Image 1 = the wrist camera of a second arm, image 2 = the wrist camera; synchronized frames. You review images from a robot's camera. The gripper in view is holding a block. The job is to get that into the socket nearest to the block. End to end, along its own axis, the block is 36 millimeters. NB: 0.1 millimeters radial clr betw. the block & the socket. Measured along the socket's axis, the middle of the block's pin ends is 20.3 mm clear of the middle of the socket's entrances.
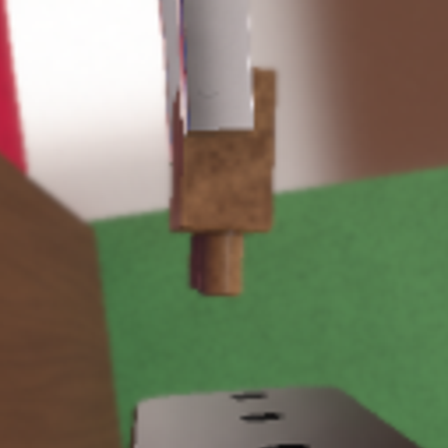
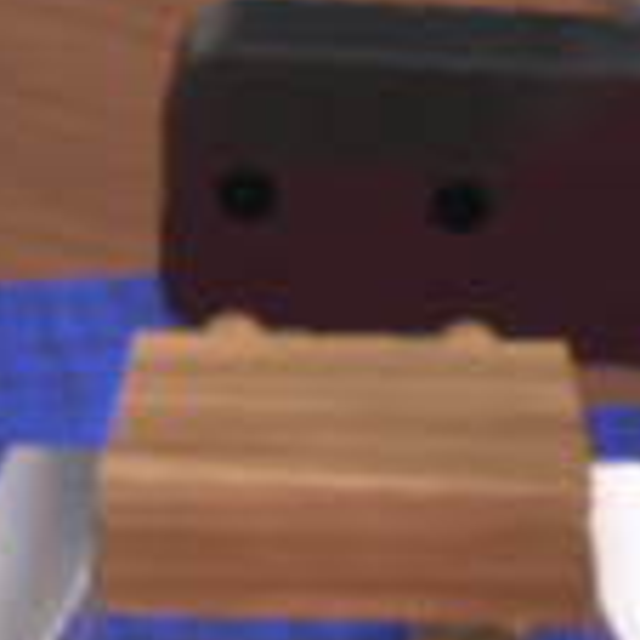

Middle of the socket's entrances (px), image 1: [255, 406]
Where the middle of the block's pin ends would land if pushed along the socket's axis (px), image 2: [354, 248]
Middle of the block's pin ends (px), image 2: [350, 347]
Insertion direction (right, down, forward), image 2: [0.01, -0.39, 0.92]
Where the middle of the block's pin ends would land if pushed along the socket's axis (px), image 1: [219, 409]
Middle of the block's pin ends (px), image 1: [213, 292]
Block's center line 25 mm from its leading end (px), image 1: [217, 149]
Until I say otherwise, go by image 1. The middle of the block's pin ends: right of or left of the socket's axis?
Left
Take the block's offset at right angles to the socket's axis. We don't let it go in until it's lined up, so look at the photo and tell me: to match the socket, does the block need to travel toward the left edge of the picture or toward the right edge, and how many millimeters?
Toward the right edge, 6.2 mm
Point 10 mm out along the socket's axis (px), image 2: [351, 246]
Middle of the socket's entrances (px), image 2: [353, 201]
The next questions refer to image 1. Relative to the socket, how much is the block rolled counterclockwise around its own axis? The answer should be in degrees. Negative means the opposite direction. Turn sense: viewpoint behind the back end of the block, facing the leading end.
1
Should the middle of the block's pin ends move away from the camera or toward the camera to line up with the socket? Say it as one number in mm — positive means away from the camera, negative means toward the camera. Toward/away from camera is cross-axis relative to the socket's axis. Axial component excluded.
0.9
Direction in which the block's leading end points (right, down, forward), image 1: [-0.03, 1.00, -0.04]
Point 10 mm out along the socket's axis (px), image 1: [251, 348]
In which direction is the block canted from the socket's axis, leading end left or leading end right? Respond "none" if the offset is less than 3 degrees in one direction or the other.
Left
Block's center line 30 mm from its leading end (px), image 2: [345, 512]
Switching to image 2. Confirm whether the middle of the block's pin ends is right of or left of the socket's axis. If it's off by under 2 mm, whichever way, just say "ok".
ok
